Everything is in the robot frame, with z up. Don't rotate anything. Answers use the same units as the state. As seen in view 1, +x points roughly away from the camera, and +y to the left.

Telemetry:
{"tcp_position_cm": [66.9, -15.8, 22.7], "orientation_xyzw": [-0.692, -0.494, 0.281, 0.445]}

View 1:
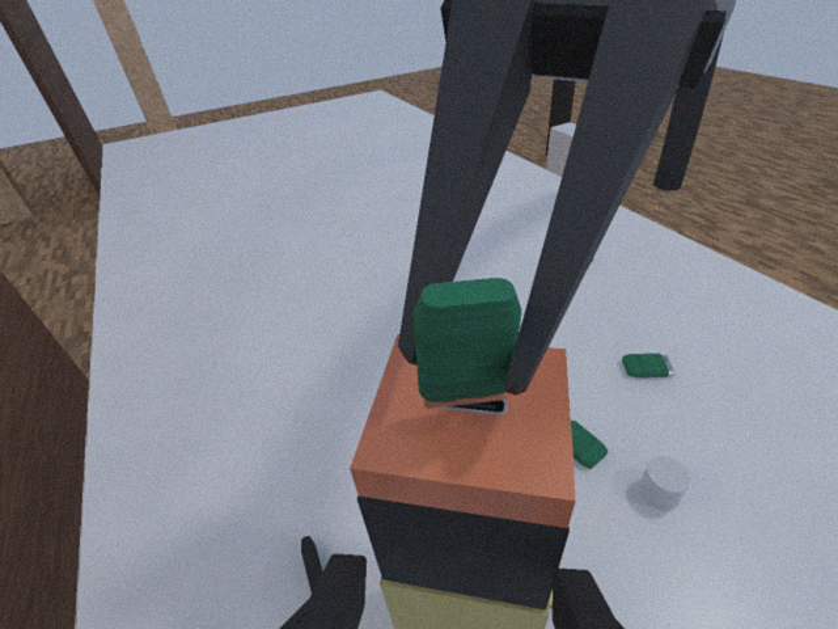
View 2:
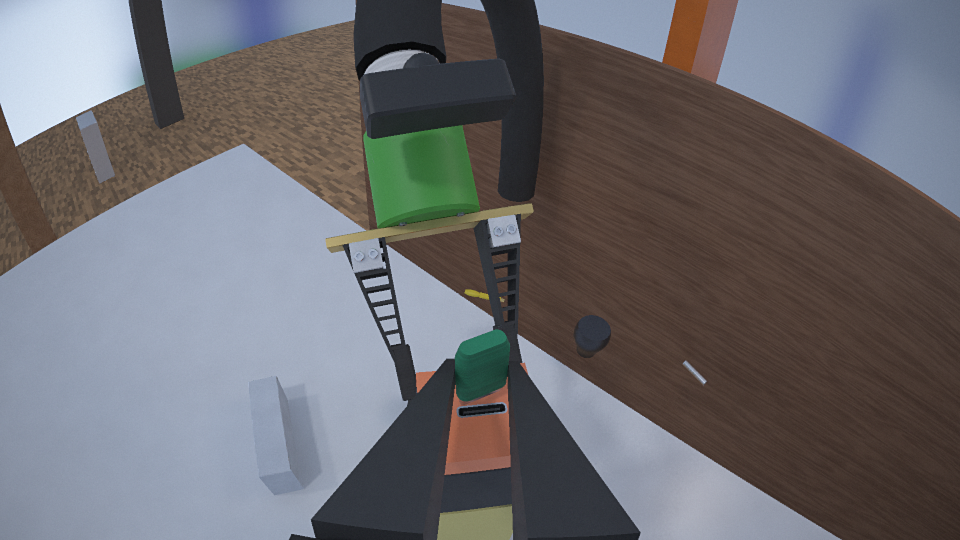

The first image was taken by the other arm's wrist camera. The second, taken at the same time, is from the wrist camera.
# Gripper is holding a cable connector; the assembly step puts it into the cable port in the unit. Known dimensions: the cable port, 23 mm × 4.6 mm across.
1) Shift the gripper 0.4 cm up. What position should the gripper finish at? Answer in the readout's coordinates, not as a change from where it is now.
[66.9, -15.8, 23.1]
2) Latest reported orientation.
[-0.692, -0.494, 0.281, 0.445]
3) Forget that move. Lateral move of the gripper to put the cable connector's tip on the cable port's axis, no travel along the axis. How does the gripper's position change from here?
[0.4, 0.0, 0.0]
